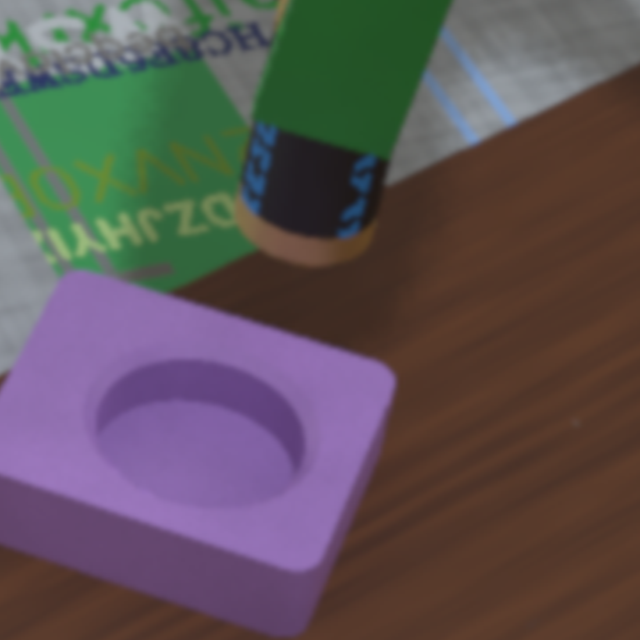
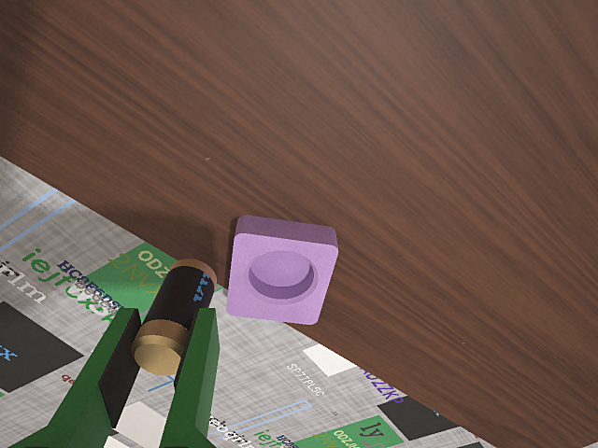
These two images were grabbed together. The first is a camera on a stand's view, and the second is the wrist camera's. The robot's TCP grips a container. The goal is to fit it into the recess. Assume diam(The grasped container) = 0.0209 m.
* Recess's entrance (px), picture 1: [202, 422]
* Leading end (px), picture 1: [300, 230]
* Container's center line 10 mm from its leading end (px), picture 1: [313, 178]
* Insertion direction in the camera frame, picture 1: [-0.04, 0.76, 0.65]
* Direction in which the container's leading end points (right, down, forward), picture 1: [-0.08, 0.80, 0.59]
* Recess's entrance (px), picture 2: [281, 278]
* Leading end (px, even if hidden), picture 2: [194, 274]
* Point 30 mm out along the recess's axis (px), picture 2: [279, 329]
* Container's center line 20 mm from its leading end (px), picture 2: [180, 307]
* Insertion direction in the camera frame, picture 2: [0.00, -0.59, 0.81]
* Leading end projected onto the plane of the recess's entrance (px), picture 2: [197, 264]
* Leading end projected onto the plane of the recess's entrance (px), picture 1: [294, 264]
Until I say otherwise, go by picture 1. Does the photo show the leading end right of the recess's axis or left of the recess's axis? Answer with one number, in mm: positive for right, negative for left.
9
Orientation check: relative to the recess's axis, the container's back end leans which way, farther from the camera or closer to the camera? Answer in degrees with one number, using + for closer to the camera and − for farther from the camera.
-5
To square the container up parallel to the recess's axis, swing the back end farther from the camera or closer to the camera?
Closer
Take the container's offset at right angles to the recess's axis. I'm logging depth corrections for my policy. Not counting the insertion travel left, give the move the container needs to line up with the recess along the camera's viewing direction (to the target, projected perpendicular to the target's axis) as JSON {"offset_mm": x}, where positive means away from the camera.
{"offset_mm": -38}
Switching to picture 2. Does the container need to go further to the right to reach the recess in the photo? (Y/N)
Y
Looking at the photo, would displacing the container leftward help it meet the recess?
No
